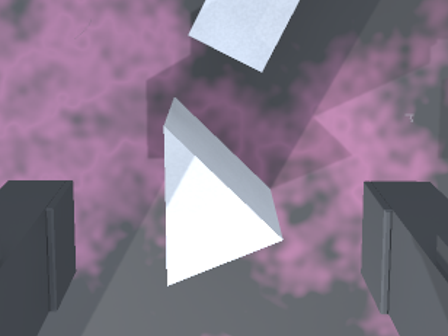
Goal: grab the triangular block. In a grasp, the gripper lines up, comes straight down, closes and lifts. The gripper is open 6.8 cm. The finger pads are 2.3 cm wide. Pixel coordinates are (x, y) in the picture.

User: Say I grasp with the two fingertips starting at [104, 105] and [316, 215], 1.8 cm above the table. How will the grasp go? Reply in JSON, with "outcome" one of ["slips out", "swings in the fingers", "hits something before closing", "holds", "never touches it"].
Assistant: {"outcome": "holds"}
